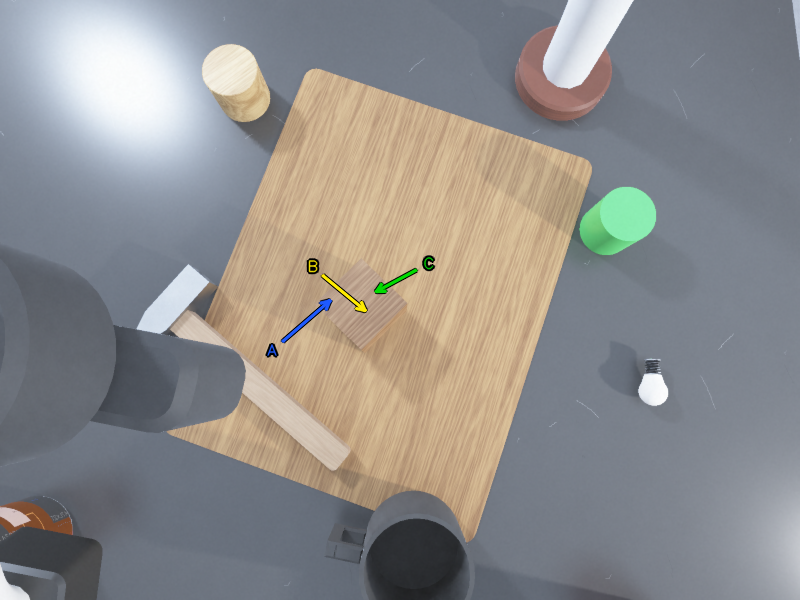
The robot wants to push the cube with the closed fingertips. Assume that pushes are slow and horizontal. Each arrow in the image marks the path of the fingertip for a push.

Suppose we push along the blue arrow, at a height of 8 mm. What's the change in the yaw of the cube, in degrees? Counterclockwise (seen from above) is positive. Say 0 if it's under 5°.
-24
